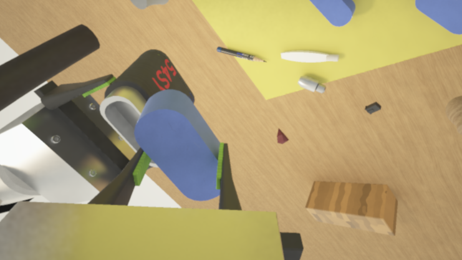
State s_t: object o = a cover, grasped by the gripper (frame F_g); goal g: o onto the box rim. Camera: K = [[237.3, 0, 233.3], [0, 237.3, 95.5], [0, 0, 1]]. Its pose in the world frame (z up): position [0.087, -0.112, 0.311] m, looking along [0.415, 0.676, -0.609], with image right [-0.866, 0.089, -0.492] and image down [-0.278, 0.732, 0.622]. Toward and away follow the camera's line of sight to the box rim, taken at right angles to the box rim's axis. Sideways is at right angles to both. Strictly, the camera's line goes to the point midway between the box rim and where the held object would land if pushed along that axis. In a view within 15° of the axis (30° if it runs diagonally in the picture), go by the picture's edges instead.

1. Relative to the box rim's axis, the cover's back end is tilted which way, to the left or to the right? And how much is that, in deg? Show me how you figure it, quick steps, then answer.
Leading end at (187, 134)
20 mm back along its center line: (185, 156)
If it were straight, that would be at (181, 158)
The difference has a component of 2.9 px to the right
At about 1.98 px/mm, that's 2.9 / 1.98 = 1.5 mm
Its back end leans asin(1.5 / 20) = 4° that way, so its leading end points to the left
So: 4° right
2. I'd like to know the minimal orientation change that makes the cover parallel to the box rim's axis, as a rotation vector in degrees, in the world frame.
[-3, 6, 0]
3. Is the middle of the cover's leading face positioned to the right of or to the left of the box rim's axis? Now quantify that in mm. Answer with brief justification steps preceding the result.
Leading end at (187, 134), box rim at (139, 134)
Gap along the axis ≈ 1.7 mm
Pushed straight on, it lands at (188, 132)
Its miss has a component of 45.1 px to the right
Scale that way ≈ 1.74 px/mm
Offset = 45.1 / 1.74 = 25.9 mm
So: 25.9 mm right
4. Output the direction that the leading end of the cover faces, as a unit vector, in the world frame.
[0.60, 0.29, -0.75]
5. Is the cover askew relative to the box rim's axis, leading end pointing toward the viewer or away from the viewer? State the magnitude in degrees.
5° away
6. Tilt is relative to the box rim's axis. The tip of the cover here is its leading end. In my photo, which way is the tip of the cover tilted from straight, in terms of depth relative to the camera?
Away from the camera
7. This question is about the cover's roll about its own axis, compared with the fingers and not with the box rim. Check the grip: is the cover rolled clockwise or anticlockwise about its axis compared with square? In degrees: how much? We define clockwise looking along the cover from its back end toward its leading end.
30° anticlockwise
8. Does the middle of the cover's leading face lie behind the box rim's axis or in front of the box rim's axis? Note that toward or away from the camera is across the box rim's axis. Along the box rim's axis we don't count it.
In front
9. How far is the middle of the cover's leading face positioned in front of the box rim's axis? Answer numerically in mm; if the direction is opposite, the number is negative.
13.2
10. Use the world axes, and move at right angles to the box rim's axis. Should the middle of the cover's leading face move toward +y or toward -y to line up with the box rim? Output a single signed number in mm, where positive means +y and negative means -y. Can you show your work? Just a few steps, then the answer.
Move to the right ≈ -25.9 mm, along [-0.80, 0.49, -0.35]
Move away from the viewer ≈ 13.2 mm, along [0.31, 0.83, 0.45]
y: -25.9 × 0.49 + 13.2 × 0.83 = -1.7 mm
So: -1.7
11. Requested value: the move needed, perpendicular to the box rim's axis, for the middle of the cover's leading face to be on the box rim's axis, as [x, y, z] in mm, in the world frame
[24.8, -1.6, 15.0]
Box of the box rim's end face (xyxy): [99, 96, 173, 167]
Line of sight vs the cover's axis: 34°
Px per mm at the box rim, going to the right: 1.8
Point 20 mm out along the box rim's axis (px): (125, 158)
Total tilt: 7°
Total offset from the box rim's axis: 29.0 mm
